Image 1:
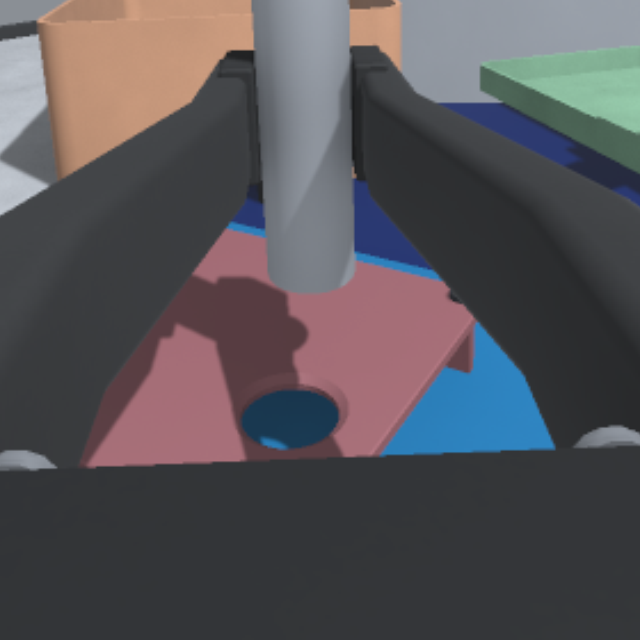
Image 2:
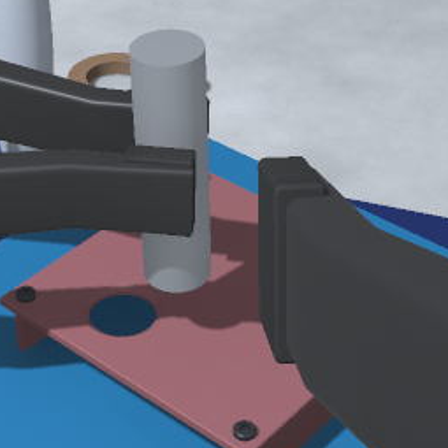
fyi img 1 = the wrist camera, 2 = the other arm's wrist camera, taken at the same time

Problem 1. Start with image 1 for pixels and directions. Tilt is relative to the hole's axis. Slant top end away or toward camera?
away

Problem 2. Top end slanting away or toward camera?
toward

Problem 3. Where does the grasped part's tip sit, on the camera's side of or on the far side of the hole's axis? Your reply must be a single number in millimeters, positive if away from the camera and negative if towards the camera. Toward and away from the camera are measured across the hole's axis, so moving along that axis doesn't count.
+16.3

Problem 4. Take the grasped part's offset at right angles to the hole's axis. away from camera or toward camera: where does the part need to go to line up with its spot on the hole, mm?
toward camera, 16.3 mm
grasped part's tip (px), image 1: [311, 270]
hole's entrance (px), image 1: [289, 408]
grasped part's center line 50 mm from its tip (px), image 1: [301, 36]
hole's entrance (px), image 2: [122, 309]
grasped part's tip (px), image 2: [177, 270]
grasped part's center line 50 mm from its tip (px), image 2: [170, 112]
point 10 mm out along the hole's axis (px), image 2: [122, 283]
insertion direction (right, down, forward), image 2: [0.02, 0.79, 0.61]
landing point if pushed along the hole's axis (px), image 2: [176, 328]
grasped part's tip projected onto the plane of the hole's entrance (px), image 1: [315, 358]

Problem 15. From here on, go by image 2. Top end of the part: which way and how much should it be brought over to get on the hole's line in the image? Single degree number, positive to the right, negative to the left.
3°

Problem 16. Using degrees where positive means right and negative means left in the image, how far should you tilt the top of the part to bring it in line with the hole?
3°
